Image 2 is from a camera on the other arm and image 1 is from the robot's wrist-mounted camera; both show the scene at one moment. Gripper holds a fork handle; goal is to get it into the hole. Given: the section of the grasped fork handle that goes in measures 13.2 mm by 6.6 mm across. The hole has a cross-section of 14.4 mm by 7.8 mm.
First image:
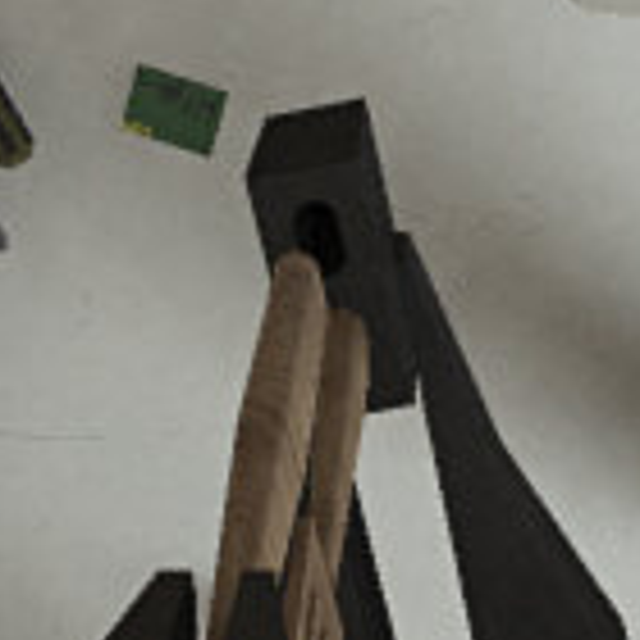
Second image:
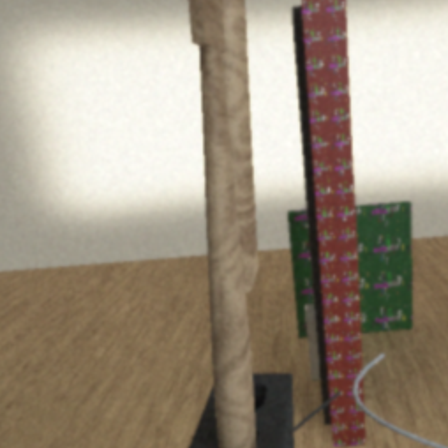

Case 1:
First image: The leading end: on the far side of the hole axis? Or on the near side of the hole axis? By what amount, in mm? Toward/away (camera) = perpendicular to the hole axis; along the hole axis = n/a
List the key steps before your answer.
The first image: leading end at (303,282), hole at (319,239)
The second image: leading end at (243,287), hole at (249,396)
Let g be the gap along the axis, d the offset away from the first image's camera, and s the offset to the right in the first image
s ≈ -1.4 mm
In the first image it looks 7.1 mm out along the axis: 0.35 g + 0.94 d + 0.01 s = 7.1
In the second image it looks 24.7 mm out along the axis: 0.89 g - 0.4 d - 0.24 s = 24.7
Solving: g = 26.4 mm, d = -2.2 mm
=> Near side, 2.2 mm
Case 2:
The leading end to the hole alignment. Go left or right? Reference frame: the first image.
Right
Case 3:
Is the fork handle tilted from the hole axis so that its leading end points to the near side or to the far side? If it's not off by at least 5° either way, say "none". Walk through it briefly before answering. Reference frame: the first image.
Leading end at (303,282)
50 mm back along its center line: (274,432)
If it were straight, that would be at (274,432)
The difference has a component of 0.1 px to the far side
At about 7.2 px/mm, that's 0.1 / 7.2 = 0.0 mm
Its tail end leans asin(0.0 / 50) = 0° that way
=> none
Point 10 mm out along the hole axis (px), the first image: (316,260)
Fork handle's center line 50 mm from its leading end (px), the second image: (228,40)
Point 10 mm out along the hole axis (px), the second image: (247,358)
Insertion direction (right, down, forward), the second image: [0.01, 0.92, 0.40]
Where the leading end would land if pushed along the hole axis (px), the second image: (249,391)
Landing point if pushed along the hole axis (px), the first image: (314,225)
